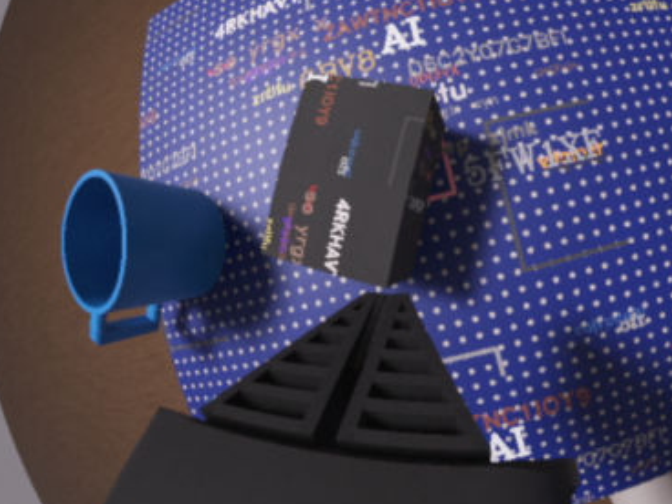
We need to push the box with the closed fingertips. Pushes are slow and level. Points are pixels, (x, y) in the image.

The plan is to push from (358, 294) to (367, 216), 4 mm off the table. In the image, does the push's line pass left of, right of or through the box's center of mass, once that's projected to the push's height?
Through it

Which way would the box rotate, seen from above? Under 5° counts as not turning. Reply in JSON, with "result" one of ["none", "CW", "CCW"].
{"result": "none"}
